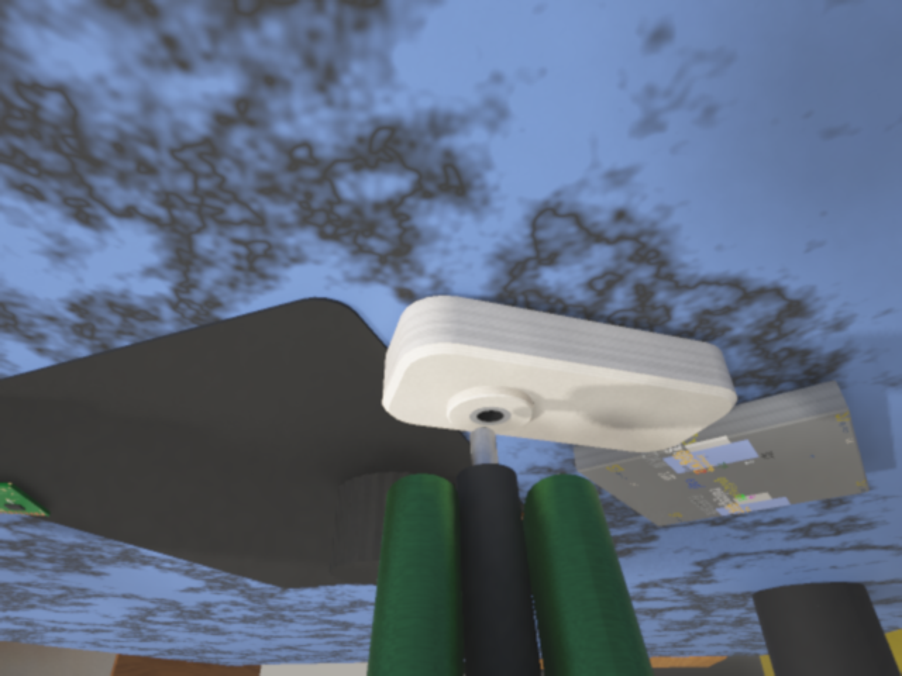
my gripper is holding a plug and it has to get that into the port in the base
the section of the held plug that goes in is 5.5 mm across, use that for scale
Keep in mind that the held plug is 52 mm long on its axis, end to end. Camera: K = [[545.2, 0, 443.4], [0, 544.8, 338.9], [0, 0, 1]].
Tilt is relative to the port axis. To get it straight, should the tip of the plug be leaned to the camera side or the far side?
Lean it 8° to the camera side.
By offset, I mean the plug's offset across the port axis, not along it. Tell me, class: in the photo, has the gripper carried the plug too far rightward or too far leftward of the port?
It has carried it too far leftward.
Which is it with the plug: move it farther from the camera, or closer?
Move it farther from the camera, 4.0 mm.
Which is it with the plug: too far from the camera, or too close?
Too close to the camera, 4.0 mm.
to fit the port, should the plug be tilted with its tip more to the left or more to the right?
right
